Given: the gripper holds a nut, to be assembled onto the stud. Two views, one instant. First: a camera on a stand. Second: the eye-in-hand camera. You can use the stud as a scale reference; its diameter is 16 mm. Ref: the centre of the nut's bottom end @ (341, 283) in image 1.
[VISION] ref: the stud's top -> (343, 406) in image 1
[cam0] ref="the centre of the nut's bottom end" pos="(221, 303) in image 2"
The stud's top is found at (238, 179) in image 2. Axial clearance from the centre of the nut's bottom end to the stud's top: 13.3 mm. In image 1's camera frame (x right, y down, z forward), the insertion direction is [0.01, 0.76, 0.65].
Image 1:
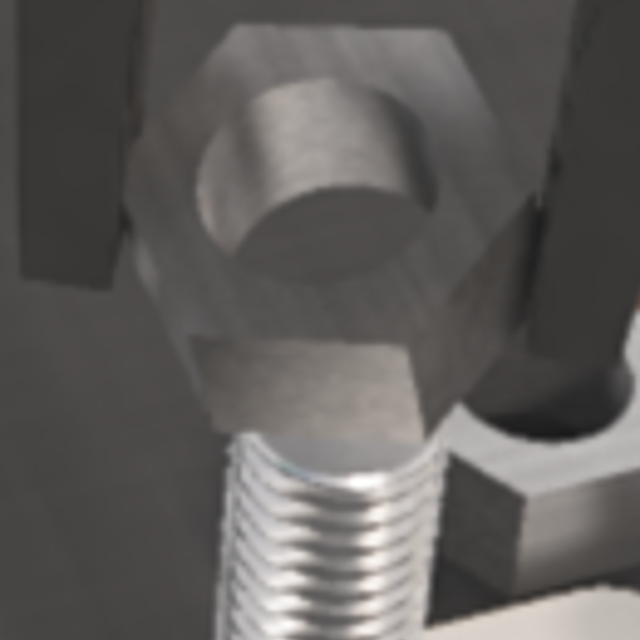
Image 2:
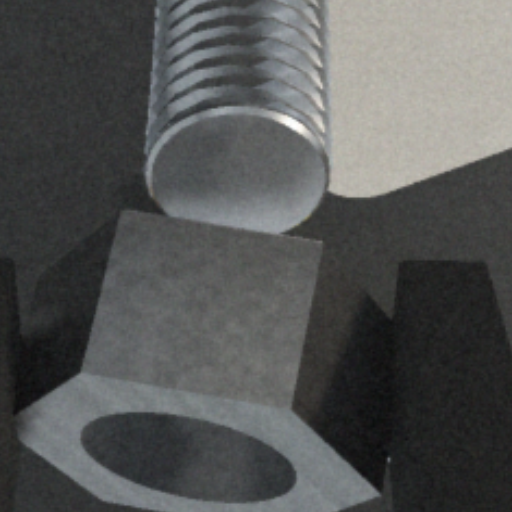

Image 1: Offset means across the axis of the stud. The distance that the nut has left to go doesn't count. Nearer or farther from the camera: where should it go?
farther

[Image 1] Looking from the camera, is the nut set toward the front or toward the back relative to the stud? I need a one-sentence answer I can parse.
It is set toward the front.

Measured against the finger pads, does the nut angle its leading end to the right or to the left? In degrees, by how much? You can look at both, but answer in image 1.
11 degrees right

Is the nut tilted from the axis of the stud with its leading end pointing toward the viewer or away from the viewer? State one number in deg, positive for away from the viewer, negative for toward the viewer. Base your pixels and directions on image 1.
+15

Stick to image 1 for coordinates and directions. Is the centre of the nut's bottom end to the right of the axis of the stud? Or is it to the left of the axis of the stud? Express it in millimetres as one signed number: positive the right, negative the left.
-1.0

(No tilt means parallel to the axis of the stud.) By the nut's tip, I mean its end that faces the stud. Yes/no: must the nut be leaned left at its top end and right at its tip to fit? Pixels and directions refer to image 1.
no

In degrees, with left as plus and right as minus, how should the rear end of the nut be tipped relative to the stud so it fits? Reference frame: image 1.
-10°
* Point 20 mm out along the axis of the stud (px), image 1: (364, 209)
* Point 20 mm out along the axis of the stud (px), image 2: (233, 361)
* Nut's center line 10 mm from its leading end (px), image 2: (197, 417)
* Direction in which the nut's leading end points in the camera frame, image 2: [0.21, -0.90, 0.38]
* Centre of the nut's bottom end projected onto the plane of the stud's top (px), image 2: (225, 186)
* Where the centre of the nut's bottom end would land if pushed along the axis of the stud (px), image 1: (328, 412)
